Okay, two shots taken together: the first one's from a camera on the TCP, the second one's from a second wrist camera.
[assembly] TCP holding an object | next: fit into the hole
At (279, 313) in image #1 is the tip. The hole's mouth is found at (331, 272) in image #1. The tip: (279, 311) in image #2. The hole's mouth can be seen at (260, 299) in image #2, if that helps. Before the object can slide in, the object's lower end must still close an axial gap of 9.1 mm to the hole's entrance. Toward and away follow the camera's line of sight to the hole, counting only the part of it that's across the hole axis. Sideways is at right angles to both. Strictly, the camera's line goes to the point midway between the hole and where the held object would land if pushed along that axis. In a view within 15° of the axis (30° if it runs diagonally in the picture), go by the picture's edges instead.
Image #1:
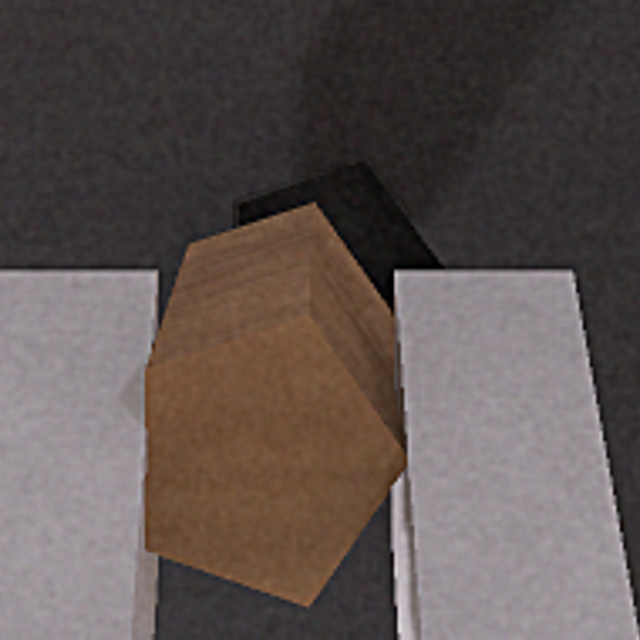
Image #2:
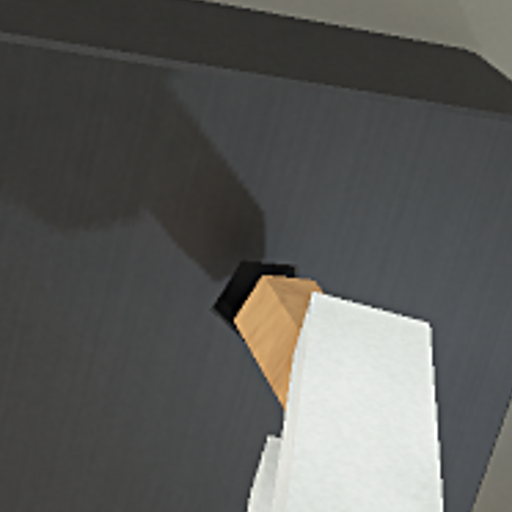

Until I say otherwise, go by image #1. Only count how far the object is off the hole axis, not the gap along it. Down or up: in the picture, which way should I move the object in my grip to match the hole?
up
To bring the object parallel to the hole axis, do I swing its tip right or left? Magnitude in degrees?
1° left
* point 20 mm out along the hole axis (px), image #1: (336, 327)
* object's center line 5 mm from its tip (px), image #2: (290, 329)
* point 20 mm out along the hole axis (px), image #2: (304, 373)
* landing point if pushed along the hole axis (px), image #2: (259, 280)
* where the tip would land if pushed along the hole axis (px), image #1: (280, 288)
